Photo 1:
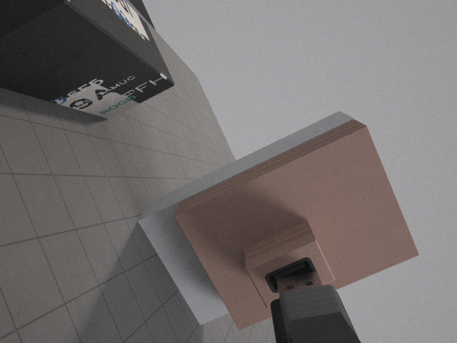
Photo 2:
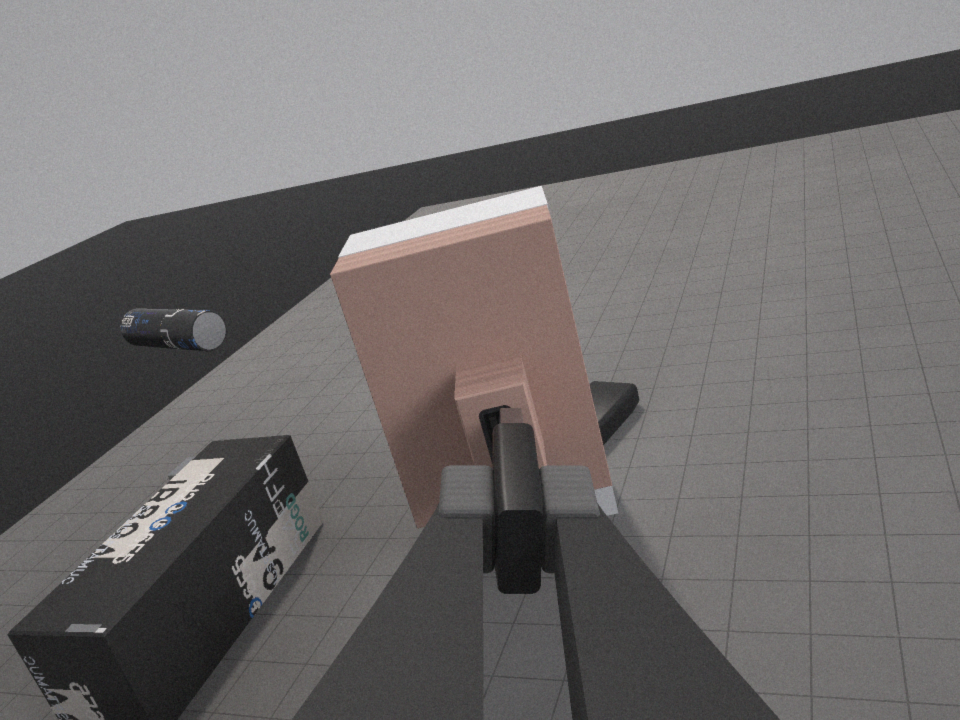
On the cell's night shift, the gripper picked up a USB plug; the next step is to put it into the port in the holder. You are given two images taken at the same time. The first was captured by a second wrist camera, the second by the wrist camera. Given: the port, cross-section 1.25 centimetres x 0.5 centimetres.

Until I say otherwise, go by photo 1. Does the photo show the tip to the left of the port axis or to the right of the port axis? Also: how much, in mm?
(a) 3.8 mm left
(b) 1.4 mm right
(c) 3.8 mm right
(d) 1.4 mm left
b

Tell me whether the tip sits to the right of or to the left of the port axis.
right

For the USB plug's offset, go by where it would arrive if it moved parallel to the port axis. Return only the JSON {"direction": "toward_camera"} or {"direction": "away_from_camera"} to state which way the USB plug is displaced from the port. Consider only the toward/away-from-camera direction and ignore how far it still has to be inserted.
{"direction": "away_from_camera"}

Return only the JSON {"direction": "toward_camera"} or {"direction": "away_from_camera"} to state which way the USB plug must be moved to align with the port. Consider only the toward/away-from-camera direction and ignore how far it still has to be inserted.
{"direction": "toward_camera"}
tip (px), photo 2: [510, 433]
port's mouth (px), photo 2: [502, 437]
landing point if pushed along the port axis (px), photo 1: [297, 279]
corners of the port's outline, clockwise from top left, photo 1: [267, 276], [307, 260], [313, 273], [274, 290]
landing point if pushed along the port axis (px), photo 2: [510, 431]
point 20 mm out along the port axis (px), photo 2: [504, 488]
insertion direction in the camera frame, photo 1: [0.01, -0.27, 0.96]
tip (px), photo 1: [297, 281]

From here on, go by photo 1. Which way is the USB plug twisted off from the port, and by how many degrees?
Clockwise, 15°

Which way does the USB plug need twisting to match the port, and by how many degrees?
Counterclockwise, 15°
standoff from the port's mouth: 1.2 mm
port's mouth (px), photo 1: [290, 275]
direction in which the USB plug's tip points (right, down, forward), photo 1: [0.00, -0.28, 0.96]
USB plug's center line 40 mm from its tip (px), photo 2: [519, 548]
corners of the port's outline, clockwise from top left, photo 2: [483, 414], [506, 409], [520, 460], [497, 465]
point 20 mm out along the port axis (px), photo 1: [302, 318]

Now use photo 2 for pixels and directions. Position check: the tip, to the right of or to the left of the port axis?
right

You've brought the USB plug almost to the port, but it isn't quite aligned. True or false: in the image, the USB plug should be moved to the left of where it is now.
True
